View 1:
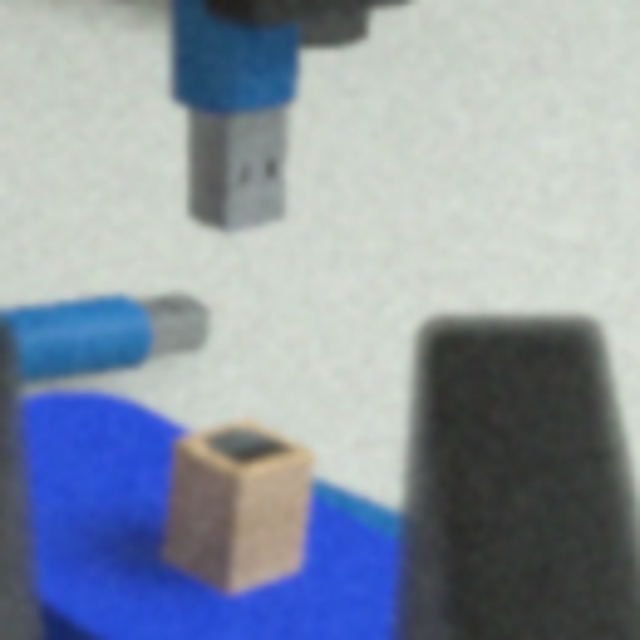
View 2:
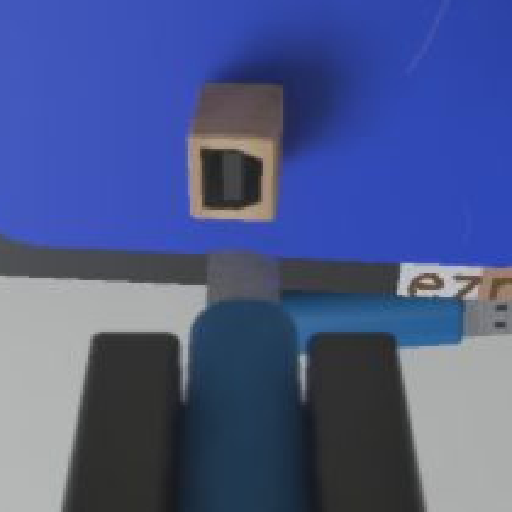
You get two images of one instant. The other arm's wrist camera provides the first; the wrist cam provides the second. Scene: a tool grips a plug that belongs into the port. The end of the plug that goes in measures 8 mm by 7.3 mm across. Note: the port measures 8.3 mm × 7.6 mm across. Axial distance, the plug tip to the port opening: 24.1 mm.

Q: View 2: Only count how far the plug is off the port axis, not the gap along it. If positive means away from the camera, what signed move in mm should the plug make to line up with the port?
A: +2.4 mm
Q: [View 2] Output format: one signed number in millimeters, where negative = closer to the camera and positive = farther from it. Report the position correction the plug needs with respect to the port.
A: 2.4
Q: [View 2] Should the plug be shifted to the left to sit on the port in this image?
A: Yes
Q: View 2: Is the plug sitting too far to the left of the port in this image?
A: No
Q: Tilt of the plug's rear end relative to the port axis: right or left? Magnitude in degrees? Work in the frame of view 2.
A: Right, 5 deg
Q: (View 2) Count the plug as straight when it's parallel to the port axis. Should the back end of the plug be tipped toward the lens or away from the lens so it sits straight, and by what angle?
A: Away from the lens, 2°
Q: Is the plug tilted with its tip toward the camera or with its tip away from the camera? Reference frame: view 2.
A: It's tilted 2° with its tip away from the camera.
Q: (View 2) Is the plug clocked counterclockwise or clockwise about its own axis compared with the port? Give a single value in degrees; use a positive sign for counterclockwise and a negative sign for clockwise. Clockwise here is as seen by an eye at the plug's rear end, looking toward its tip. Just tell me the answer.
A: 0
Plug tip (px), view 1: (231, 219)
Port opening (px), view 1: (244, 445)
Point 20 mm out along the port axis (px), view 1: (264, 265)
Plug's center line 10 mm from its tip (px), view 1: (233, 120)
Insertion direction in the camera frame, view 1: [-0.09, 0.87, 0.49]
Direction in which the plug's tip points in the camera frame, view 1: [-0.02, 0.89, 0.45]
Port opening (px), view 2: (231, 180)
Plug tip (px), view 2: (243, 281)
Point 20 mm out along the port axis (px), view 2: (215, 273)
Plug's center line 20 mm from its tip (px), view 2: (243, 403)
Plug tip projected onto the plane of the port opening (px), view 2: (260, 167)
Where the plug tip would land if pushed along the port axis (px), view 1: (209, 436)
